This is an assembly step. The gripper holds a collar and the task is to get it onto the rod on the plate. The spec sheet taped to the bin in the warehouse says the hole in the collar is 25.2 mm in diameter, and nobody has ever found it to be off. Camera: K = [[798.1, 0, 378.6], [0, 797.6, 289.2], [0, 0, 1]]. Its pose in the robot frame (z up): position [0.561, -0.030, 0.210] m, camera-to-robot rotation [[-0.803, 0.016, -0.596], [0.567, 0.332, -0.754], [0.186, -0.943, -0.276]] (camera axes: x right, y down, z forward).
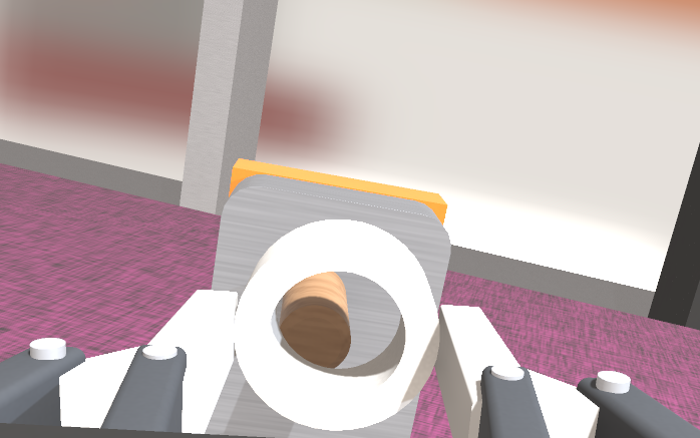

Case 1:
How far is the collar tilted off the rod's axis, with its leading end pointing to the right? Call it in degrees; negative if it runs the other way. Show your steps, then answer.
Leading end at (338,310)
10 mm back along its center line: (337,327)
If it were straight, that would be at (340,327)
The difference has a component of 2.3 px to the left
At about 5.26 px/mm, that's 2.3 / 5.26 = 0.4 mm
Its tail end leans asin(0.4 / 10) = 2° that way, so its leading end points to the right
Answer: 2
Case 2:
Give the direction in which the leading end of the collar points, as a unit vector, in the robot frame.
[-0.55, -0.83, 0.00]
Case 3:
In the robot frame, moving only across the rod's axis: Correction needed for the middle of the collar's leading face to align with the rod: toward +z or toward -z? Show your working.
Move to the right ≈ -5.2 mm, along [-0.84, 0.50, 0.19]
Move further from the camera ≈ 7.9 mm, along [-0.17, 0.10, -0.98]
z: -5.2 × 0.19 + 7.9 × -0.98 = -8.7 mm
Answer: -z
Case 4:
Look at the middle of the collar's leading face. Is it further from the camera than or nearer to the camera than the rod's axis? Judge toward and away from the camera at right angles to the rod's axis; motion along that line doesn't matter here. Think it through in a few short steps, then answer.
Leading end at (338,310), rod at (314,343)
Gap along the axis ≈ 2.6 mm
Pushed straight on, it lands at (338,306)
Its miss has a component of 35.8 px nearer to the camera
Scale that way ≈ 4.56 px/mm
Offset = 35.8 / 4.56 = 7.9 mm
Answer: Nearer
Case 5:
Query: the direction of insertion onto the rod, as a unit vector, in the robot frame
[-0.51, -0.86, 0.00]
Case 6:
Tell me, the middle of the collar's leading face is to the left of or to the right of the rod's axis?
Right
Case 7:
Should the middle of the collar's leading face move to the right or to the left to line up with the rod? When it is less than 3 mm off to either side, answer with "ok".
Left
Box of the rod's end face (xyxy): [286, 317, 341, 368]
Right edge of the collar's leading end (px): (432,309)
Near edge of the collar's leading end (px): (336,219)
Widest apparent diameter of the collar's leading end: 187 px
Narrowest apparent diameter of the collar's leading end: 176 px
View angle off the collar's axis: 18 degrees
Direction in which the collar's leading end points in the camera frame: [-0.03, -0.29, 0.96]
